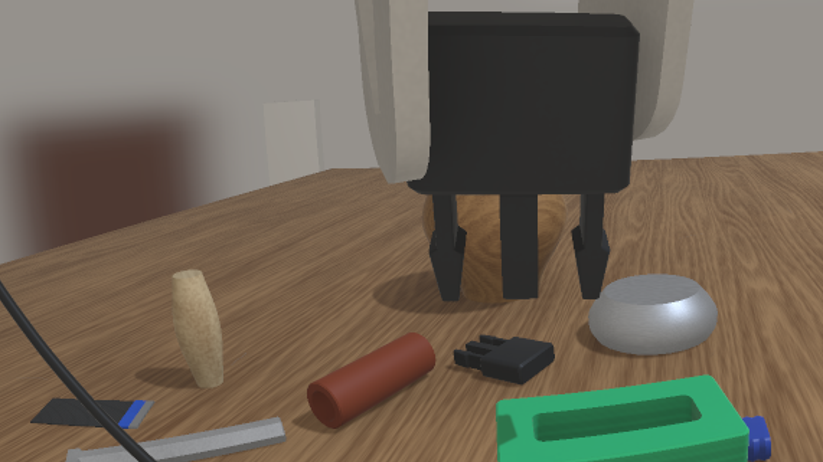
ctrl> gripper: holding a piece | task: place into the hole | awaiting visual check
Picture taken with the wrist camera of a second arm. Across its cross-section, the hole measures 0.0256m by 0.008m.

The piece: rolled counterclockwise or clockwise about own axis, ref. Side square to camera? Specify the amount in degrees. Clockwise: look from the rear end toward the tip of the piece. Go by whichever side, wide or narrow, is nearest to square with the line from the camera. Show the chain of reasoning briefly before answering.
Across its tip, its midline runs from (443, 287) to (596, 284)
Square to the camera, that would run from (443, 286) to (596, 285)
So it's rolled about 0°
Final answer: 0°
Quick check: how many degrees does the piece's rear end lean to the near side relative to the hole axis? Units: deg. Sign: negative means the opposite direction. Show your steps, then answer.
If it were straight, the piece would be seen about 69° from end-on
It's seen about 54° from end-on
Its rear end leans 69 - 54 = 15° to the near side, so its tip points to the far side
Final answer: 15
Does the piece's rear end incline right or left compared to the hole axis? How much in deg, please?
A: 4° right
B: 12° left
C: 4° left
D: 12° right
A
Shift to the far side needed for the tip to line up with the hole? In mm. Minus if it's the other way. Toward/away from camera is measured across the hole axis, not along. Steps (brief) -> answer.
Tip at (520, 286), hole at (616, 418)
Gap along the axis ≈ 22.4 mm
Pushed straight in, it lands at (534, 416)
Its miss has a component of 7.9 px to the far side
Scale that way ≈ 3.47 px/mm
Offset = 7.9 / 3.47 = 2.3 mm
Final answer: -2.3
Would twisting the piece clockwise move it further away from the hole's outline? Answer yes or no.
Yes
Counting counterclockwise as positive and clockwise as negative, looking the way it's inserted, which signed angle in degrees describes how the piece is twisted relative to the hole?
-2°
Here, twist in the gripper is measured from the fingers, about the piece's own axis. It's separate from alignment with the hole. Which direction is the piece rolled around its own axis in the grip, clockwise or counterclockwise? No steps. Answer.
Clockwise
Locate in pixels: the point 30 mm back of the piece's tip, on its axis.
(518, 86)
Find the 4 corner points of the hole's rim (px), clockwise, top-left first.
(531, 414), (689, 393), (704, 419), (534, 442)
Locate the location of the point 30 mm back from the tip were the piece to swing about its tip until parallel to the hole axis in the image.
(505, 76)
